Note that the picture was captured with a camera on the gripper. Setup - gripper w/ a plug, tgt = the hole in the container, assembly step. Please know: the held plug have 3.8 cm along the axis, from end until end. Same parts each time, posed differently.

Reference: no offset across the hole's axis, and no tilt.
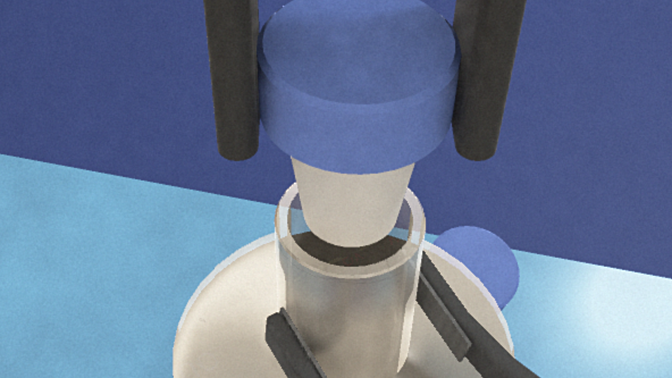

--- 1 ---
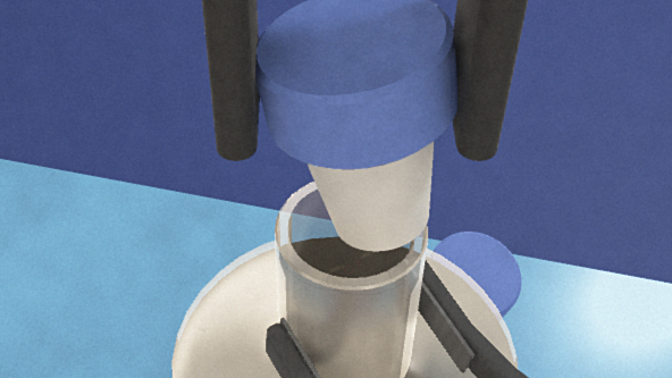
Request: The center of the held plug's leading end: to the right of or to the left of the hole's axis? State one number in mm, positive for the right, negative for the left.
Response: 5.2
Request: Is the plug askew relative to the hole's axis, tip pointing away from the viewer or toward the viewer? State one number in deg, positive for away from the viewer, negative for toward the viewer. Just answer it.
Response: -4
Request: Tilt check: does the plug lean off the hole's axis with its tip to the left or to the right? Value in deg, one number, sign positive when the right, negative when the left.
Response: 11

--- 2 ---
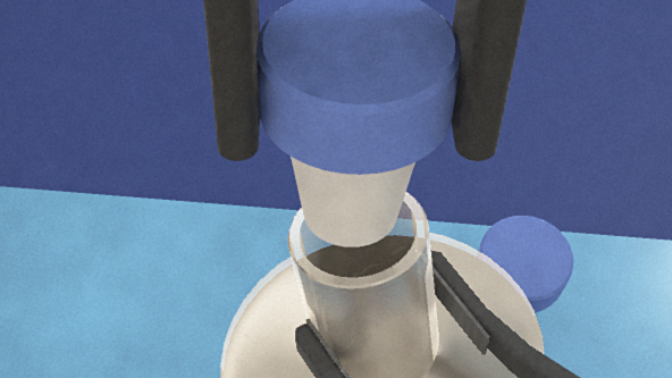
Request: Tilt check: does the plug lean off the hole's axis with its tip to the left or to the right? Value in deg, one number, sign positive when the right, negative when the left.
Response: -9

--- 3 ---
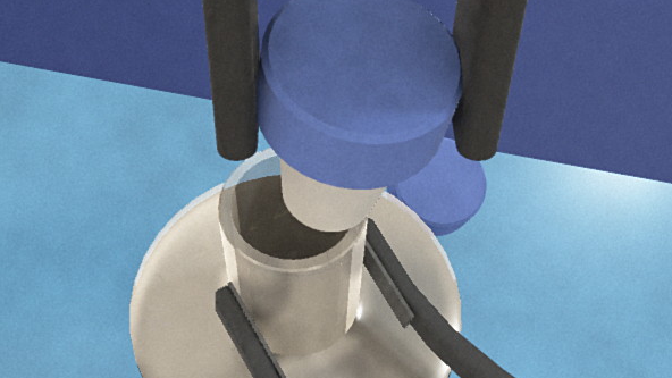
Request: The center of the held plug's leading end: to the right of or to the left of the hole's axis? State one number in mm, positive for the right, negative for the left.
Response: 6.4
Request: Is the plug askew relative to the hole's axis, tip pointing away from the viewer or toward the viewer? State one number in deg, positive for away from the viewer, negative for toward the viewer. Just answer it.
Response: 0
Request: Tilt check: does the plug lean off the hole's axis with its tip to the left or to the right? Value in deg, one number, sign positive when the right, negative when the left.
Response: -7

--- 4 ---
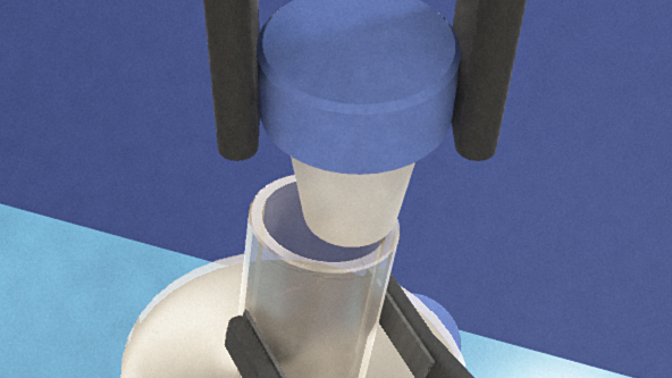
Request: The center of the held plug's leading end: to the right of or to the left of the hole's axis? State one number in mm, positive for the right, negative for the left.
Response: 4.3
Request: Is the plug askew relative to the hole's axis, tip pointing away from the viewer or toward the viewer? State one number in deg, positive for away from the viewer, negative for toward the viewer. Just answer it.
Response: 9
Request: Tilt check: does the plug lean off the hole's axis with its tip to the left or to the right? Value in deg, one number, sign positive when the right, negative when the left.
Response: 6

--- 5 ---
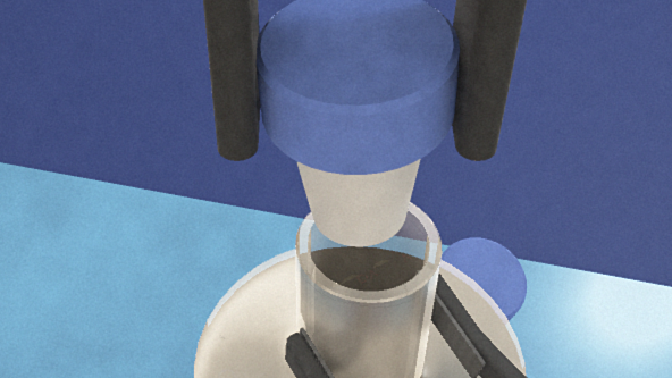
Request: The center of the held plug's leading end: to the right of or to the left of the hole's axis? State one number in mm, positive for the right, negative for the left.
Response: -2.1
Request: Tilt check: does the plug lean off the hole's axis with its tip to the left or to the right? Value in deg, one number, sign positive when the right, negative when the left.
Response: 3

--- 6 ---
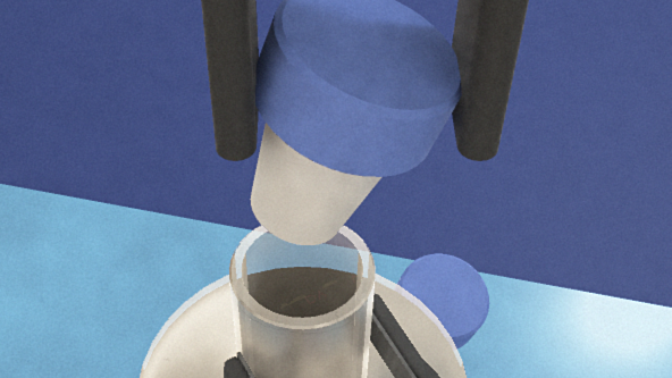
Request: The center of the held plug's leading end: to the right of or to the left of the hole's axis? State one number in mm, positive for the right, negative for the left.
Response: -1.0
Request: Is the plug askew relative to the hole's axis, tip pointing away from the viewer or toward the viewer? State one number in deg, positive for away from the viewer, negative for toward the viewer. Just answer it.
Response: -1
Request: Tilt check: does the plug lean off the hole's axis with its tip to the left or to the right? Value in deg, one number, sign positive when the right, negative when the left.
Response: -18

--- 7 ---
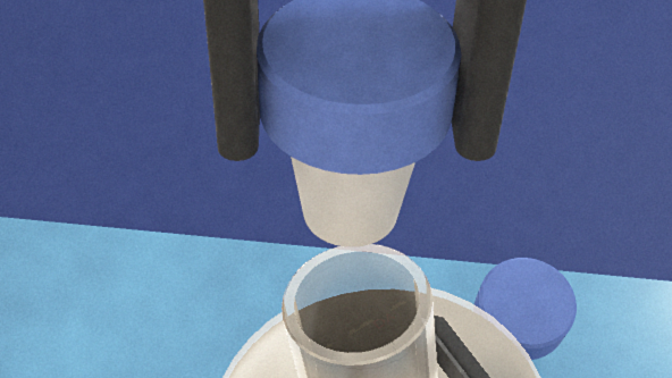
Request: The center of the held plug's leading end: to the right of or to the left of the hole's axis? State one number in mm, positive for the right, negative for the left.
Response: 1.5
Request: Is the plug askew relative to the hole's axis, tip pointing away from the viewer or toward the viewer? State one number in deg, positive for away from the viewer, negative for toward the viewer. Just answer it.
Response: 1
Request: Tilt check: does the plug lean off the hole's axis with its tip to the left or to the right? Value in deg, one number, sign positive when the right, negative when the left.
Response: -8
